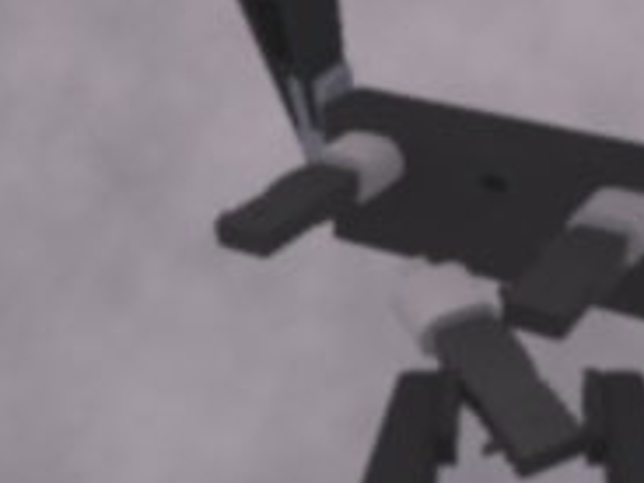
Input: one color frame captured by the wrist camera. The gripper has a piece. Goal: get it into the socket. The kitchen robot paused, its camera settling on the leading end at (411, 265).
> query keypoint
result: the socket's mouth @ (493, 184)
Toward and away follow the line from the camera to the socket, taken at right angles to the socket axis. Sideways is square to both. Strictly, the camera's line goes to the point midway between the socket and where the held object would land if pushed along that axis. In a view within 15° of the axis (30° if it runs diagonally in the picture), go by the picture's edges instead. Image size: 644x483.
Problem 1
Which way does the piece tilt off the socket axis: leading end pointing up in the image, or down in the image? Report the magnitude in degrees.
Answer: Up, 41.3°
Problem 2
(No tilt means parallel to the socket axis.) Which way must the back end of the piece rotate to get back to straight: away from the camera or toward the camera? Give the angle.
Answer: Away from the camera, 39.6°
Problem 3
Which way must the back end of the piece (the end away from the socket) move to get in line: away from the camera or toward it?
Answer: Away from the camera
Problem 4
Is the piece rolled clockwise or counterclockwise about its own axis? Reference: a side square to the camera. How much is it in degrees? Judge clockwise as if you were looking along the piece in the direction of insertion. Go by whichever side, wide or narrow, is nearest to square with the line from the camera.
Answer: Unclear from this view: somewhere between 37.0° clockwise and 2.0° clockwise. A closer look or another angle would help.
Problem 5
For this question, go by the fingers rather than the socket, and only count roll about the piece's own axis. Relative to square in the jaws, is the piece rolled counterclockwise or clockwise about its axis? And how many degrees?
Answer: Can't tell exactly from this view: probably between 27.0° clockwise and 8.0° counterclockwise. I'd look again from closer, or from another side.
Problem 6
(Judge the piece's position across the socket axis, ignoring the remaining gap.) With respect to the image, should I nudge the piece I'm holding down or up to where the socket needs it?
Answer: up
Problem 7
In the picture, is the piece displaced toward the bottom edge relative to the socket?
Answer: Yes
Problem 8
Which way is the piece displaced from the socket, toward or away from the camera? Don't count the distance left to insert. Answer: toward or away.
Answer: away
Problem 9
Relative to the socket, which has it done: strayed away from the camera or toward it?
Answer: away
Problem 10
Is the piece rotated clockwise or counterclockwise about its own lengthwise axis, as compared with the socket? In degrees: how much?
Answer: Can't tell exactly from this view: somewhere between 13.0° clockwise and 22.0° counterclockwise. I'd look again from closer, or from another side.
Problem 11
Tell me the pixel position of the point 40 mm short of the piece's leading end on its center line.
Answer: (530, 424)
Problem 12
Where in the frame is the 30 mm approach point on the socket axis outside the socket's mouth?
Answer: (408, 252)
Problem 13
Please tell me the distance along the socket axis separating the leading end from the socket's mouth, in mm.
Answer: 29.1 mm
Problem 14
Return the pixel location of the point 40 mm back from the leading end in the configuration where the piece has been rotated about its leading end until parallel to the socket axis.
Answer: (256, 394)
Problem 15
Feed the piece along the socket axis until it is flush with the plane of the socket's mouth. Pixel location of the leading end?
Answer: (491, 198)
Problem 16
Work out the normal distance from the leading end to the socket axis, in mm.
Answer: 2.8 mm
